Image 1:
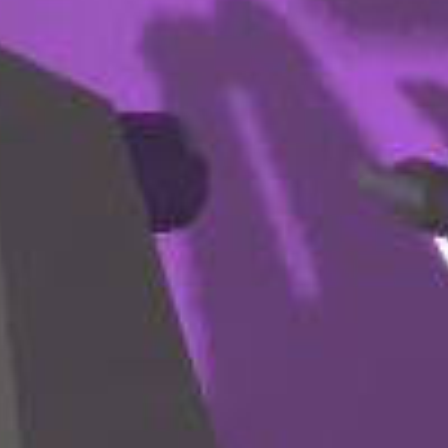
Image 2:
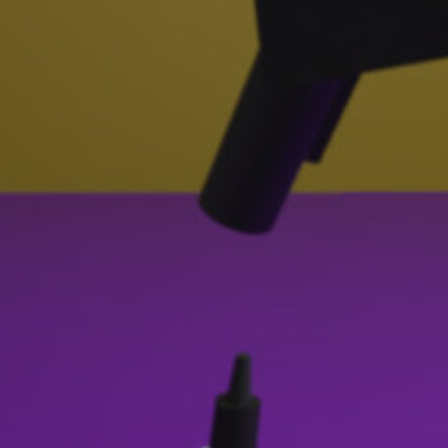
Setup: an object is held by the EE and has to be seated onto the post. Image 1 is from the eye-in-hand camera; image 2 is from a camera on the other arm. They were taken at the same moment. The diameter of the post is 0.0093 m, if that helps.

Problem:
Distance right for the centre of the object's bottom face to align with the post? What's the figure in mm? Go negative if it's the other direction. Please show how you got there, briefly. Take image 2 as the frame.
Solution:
Leading end at (235, 214), post at (243, 355)
Gap along the axis ≈ 26.3 mm
Pushed straight on, it lands at (218, 367)
Its miss has a component of 23.2 px left
Scale that way ≈ 5.74 px/mm
Offset = 23.2 / 5.74 = 4.0 mm
Answer: 4.0
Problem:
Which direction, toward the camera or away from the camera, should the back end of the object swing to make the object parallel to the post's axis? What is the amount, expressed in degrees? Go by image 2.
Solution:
away, 9°
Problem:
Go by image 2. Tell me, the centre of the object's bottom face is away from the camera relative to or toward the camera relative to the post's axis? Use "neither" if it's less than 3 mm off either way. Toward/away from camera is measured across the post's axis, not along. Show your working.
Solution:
Image 2: leading end at (235, 214), post at (243, 355)
Image 1: leading end at (164, 170), post at (363, 175)
Let g be the gap along the axis, d the offset away from image 2's camera, and s the offset to the right in image 2
s ≈ -4.0 mm
In image 2 it looks 22.2 mm out along the axis: 0.94 g + 0.35 d = 22.2
In image 1 it looks 6.3 mm across the axis (down is positive): -0.99 d + 0.12 s = 6.3
Solving: g = 26.2 mm, d = -6.8 mm
Answer: toward
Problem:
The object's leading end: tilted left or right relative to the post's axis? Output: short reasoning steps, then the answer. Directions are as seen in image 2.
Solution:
Leading end at (235, 214)
10 mm back along its center line: (260, 155)
If it were straight, that would be at (241, 149)
The difference has a component of 19.1 px right
At about 6.5 px/mm, that's 19.1 / 6.5 = 2.9 mm
Its back end leans asin(2.9 / 10) = 17° that way, so its leading end points left
Answer: left
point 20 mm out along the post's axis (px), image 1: (243, 137)
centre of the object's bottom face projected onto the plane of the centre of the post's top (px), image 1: (325, 218)
